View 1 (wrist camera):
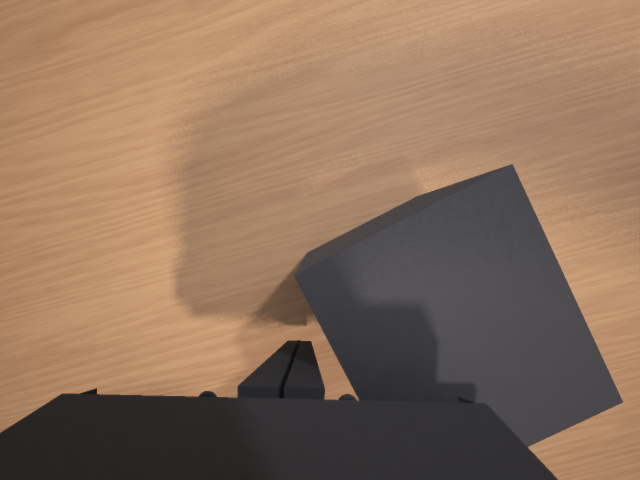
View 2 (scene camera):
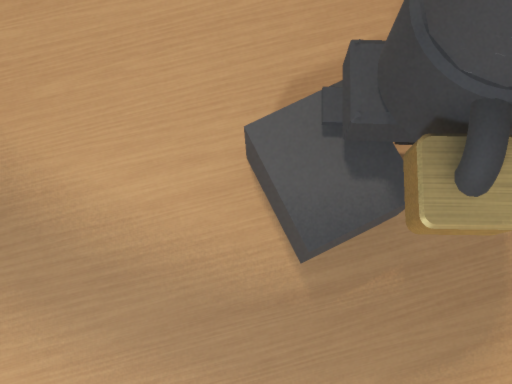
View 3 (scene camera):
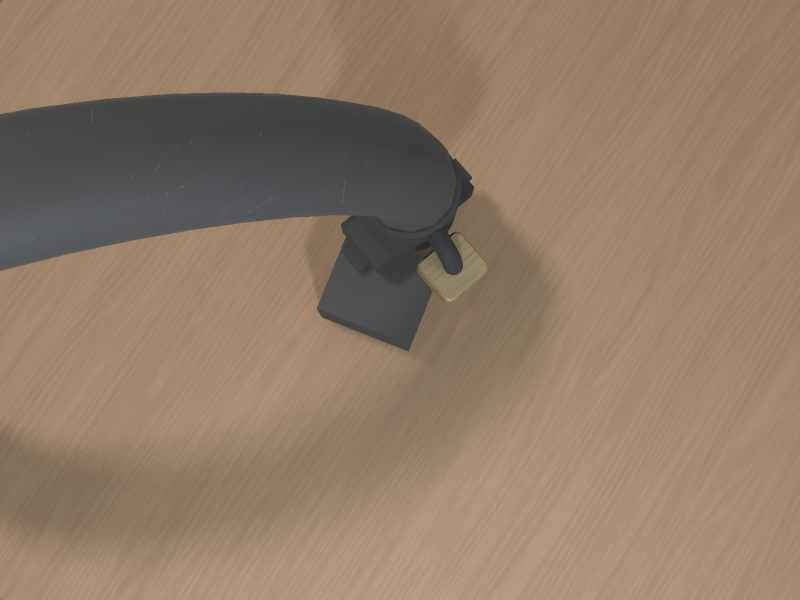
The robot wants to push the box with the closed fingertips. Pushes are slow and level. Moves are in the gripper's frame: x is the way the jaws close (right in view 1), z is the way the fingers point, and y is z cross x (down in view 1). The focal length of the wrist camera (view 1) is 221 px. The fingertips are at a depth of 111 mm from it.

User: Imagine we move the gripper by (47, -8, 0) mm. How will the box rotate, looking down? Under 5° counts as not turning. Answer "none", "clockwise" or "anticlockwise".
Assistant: anticlockwise
